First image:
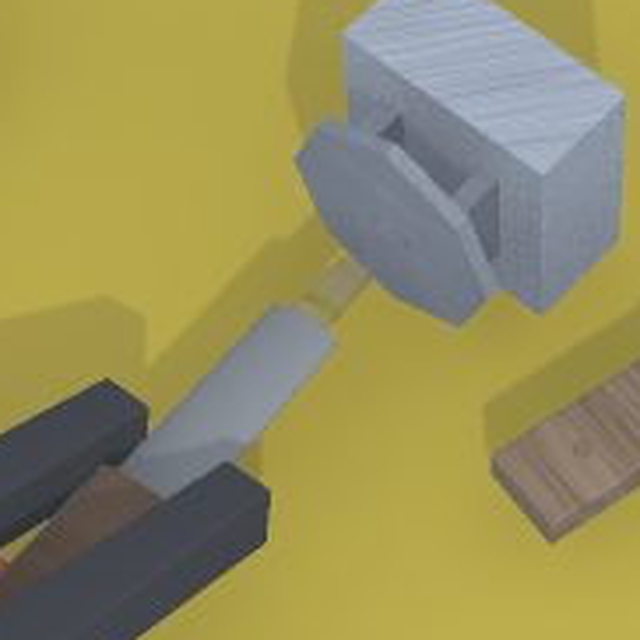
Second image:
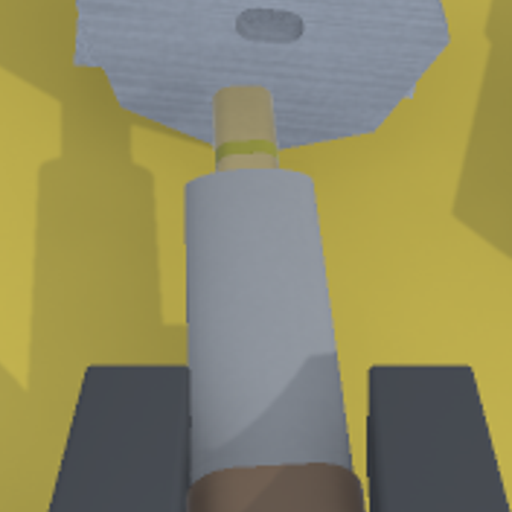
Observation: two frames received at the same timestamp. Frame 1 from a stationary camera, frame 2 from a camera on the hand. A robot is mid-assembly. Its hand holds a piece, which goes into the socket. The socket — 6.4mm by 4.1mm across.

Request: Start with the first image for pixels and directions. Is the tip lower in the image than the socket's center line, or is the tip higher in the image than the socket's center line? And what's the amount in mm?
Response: 0.1 mm lower

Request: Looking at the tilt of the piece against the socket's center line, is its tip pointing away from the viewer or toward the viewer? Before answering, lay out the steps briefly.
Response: If it were straight, the piece would be seen about 68° from end-on
It's seen about 67° from end-on
Its tail end leans 68 - 67 = 1° toward the viewer, so its tip points away from the viewer
Final answer: away

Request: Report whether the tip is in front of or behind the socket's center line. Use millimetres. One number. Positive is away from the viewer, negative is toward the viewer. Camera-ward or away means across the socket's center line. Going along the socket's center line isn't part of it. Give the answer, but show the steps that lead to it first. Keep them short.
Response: The first image: tip at (356, 267), socket at (392, 232)
The second image: tip at (242, 98), socket at (269, 26)
Let g be the gap along the axis, d the offset away from the first image's camera, and s the offset downward in the first image
s ≈ 0.1 mm
In the first image it looks 6.7 mm out along the axis: 0.92 g + 0.39 d = 6.7
In the second image it looks -2.4 mm across the axis (right is positive): -0.52 d + 0.86 s = -2.4
Solving: g = 5.3 mm, d = 4.8 mm
Final answer: 4.8
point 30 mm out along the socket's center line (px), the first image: (235, 380)
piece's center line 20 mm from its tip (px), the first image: (262, 372)
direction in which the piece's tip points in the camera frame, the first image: [0.57, -0.70, 0.43]
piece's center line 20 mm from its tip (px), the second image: (255, 265)
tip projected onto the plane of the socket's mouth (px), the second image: (243, 60)
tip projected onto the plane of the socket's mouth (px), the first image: (382, 242)
